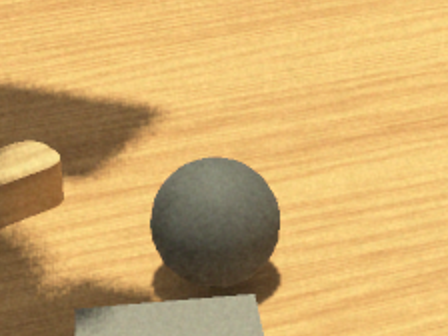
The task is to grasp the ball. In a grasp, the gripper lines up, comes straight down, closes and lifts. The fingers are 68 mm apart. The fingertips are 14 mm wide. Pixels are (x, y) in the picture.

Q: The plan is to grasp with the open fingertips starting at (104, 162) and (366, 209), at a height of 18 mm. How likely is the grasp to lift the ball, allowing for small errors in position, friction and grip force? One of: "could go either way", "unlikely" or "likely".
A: could go either way
